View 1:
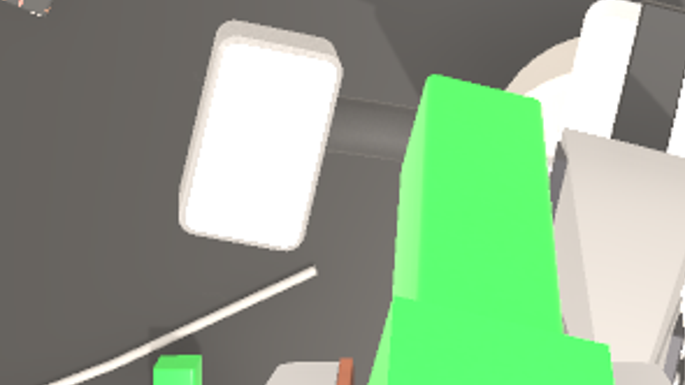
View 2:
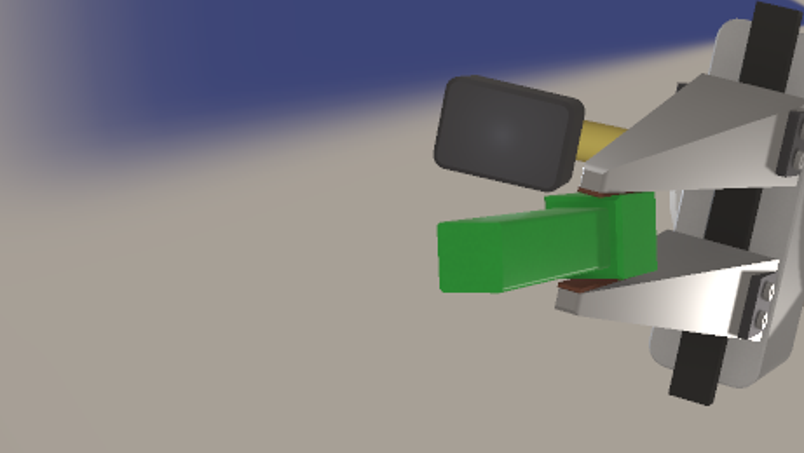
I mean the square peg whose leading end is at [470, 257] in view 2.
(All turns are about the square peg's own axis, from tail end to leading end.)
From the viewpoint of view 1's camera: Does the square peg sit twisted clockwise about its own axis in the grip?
yes
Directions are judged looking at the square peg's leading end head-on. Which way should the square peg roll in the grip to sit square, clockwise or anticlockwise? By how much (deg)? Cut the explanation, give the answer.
clockwise, 15°
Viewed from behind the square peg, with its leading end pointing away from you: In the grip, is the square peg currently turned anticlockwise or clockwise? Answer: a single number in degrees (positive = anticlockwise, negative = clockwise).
-15
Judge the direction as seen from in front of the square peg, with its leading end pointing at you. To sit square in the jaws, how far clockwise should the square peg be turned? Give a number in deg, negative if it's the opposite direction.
15
